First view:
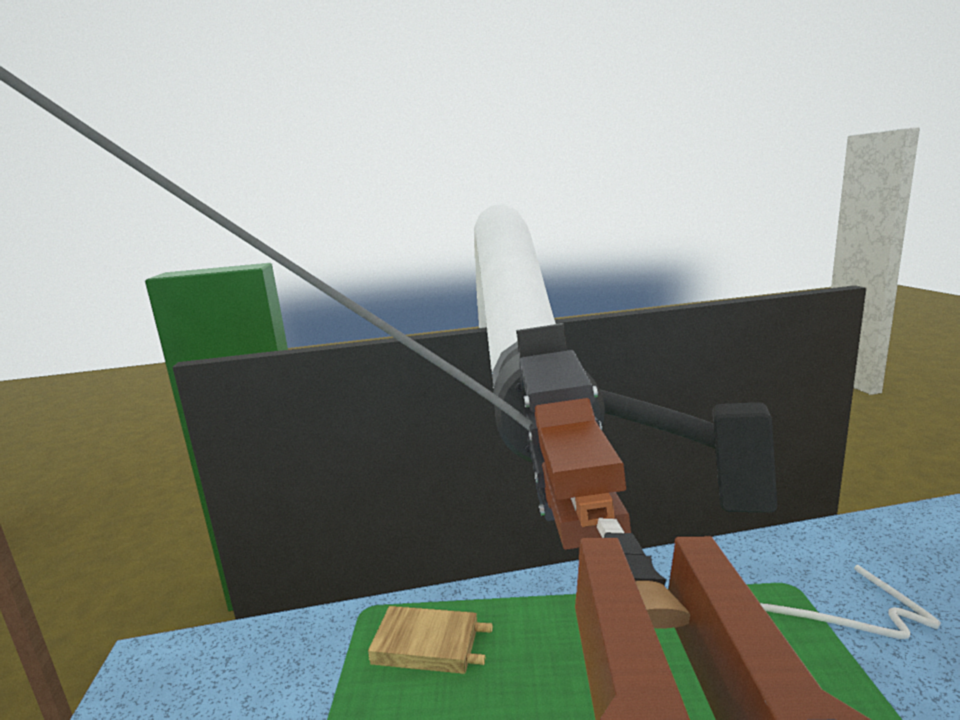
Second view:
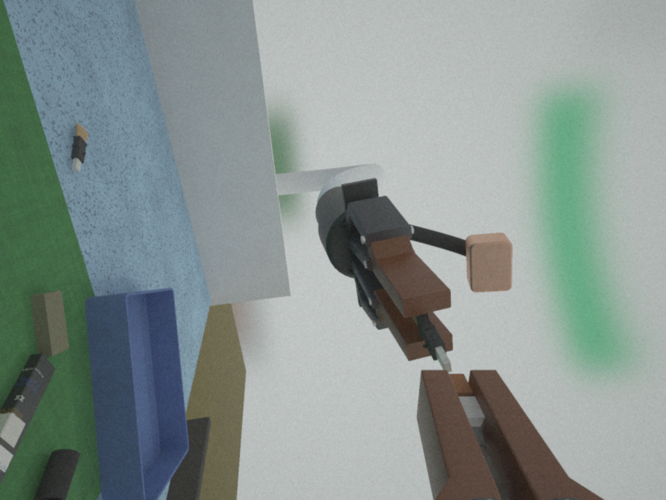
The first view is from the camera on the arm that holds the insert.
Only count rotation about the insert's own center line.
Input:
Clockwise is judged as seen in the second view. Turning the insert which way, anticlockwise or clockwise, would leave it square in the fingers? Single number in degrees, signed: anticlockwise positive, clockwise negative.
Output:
-6.5
